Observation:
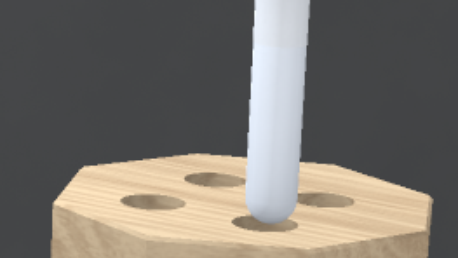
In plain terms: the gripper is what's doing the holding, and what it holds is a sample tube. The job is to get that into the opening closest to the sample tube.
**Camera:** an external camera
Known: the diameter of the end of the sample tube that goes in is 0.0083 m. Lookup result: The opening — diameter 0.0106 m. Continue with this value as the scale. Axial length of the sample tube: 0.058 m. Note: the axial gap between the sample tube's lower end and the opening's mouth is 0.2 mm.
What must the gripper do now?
It's lined up and straight, so guide it straight in.

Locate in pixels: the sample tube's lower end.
[269, 222]

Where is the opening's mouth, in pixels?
[265, 223]

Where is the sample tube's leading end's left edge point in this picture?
[258, 222]

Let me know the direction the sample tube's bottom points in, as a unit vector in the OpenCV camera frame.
[-0.07, 0.95, 0.31]

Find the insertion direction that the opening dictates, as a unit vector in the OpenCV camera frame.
[-0.07, 0.95, 0.31]

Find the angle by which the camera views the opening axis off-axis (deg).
76°

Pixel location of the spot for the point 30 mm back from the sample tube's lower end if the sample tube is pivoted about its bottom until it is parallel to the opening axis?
[281, 33]

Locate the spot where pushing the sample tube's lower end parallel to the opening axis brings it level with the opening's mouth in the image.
[269, 223]

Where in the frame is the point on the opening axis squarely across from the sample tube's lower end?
[265, 222]
